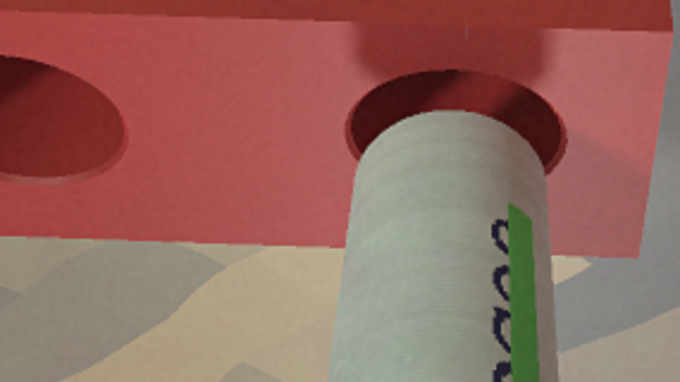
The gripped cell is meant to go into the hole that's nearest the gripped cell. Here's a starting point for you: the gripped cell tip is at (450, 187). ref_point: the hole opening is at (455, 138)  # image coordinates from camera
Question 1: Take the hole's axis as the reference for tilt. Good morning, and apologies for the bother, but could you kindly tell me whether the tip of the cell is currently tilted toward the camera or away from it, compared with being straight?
Away

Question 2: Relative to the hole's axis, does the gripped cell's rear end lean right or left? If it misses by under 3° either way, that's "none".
none

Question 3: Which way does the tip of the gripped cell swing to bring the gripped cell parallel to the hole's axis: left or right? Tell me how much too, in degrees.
right, 1°

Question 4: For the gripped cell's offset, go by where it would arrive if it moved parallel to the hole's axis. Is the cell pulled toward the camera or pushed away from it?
pulled

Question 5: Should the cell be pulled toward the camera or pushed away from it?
pushed
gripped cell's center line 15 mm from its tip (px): (446, 311)
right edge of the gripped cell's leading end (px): (546, 192)
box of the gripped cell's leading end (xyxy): [354, 108, 546, 264]
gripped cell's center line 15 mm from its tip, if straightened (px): (441, 347)
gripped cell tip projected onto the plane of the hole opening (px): (454, 126)
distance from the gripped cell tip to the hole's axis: 2.1 mm
